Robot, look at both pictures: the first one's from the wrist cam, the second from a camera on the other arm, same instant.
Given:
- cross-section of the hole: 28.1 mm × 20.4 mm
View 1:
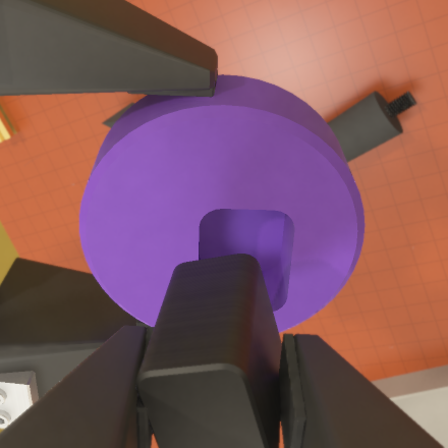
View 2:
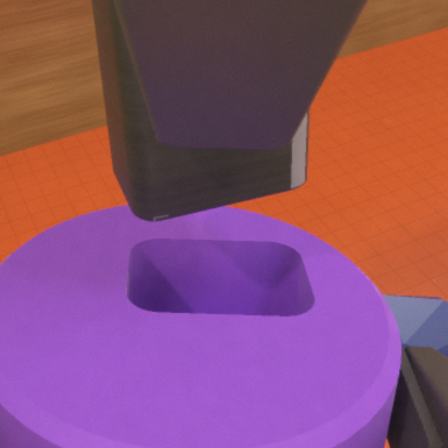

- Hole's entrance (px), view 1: [244, 263]
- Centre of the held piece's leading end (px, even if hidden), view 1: [228, 310]
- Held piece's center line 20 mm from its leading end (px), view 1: [216, 382]
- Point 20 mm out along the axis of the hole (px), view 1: [248, 325]
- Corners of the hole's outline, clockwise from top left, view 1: [199, 208], [296, 210], [285, 313], [197, 310]
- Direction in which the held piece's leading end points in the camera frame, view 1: [0.21, -0.39, 0.90]
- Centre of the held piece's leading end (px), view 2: [206, 174]
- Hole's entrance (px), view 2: [217, 274]
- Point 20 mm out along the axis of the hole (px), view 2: [224, 157]
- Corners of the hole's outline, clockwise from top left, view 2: [131, 237], [297, 242], [320, 317], [124, 311]
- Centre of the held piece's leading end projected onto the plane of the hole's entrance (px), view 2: [201, 288]
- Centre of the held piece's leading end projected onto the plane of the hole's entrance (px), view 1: [226, 252]

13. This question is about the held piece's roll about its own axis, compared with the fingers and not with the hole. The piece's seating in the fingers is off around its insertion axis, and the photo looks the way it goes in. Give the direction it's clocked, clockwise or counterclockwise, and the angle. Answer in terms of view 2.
counterclockwise, 17°

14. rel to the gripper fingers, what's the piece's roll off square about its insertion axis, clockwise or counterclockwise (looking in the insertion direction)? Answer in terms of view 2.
counterclockwise

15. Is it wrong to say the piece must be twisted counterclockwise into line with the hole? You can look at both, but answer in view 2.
Yes

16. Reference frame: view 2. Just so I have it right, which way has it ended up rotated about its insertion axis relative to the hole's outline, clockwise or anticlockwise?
Anticlockwise

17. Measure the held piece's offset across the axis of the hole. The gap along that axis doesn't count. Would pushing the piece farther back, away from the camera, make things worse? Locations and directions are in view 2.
No

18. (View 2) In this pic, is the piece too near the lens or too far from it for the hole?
Too near

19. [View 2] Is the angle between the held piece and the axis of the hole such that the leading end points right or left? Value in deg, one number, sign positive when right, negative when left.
+4

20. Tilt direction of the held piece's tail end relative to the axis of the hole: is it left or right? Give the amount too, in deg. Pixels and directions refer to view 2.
4° left

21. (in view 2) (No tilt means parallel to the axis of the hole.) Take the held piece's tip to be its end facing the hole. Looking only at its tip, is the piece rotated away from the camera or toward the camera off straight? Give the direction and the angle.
Away from the camera, 8°

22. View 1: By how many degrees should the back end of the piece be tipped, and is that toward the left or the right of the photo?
7°, toward the right.

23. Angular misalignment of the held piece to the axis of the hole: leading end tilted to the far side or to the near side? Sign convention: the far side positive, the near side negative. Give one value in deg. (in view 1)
+6

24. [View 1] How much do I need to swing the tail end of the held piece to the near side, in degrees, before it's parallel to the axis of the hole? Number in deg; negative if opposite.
-6
